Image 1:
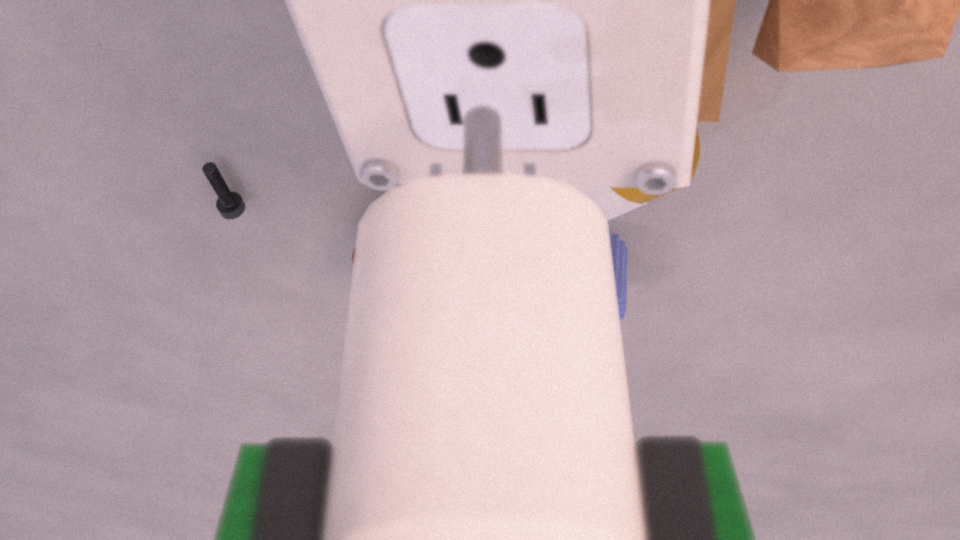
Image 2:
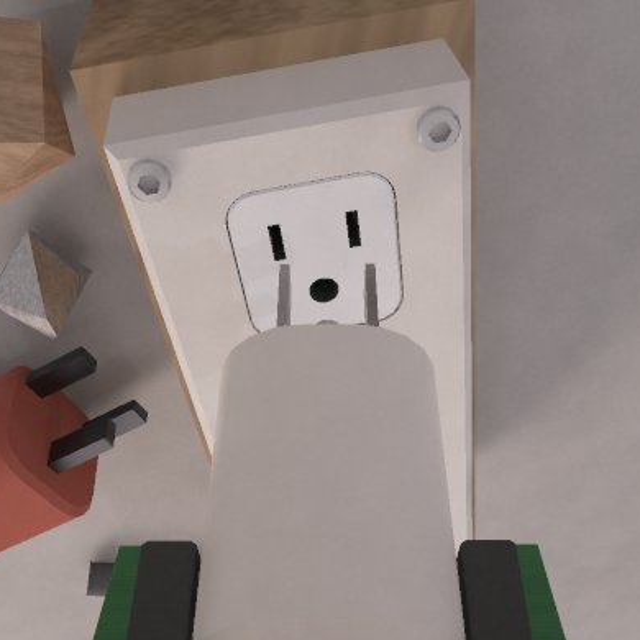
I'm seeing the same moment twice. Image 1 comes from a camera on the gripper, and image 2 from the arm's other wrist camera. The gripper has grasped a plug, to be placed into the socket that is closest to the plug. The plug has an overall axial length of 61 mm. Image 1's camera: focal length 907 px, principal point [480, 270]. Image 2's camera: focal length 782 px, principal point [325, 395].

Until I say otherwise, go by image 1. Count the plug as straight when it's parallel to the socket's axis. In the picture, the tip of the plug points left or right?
left
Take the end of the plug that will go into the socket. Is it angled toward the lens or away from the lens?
Away from the lens
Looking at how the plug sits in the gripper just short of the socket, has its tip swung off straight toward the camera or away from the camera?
Its tip has swung 9° away from the camera.
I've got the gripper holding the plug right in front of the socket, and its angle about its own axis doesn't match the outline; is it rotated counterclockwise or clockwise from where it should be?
It's rotated 7° clockwise from where it should be.
